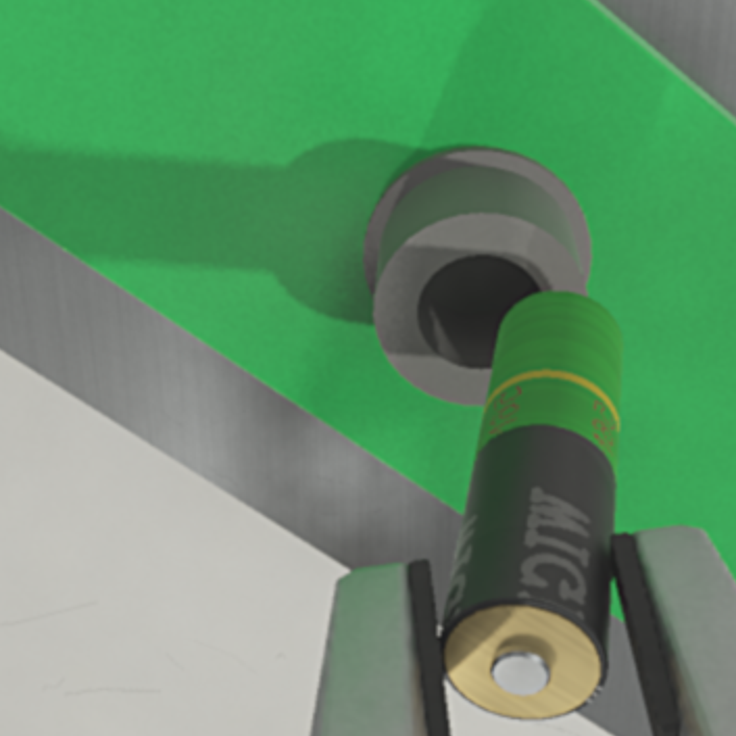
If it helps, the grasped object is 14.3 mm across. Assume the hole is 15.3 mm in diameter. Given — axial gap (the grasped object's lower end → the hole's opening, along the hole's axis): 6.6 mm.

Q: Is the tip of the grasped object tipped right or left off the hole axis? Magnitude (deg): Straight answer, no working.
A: 9 degrees right

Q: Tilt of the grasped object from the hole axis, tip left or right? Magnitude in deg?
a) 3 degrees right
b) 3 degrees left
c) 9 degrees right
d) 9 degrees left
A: c

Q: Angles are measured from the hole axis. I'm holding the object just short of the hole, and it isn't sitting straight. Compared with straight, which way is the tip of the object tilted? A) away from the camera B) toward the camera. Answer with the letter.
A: B

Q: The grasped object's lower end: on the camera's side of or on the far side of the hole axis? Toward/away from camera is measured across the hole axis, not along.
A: far side

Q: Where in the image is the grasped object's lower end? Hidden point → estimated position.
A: (560, 342)

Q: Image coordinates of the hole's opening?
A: (481, 313)

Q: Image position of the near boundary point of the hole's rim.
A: (472, 255)

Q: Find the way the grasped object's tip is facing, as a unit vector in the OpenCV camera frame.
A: [0.14, -0.53, 0.83]

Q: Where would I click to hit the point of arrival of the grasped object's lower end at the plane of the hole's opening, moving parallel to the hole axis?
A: (555, 316)

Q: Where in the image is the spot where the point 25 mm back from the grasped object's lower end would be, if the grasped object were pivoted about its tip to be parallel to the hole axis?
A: (582, 461)
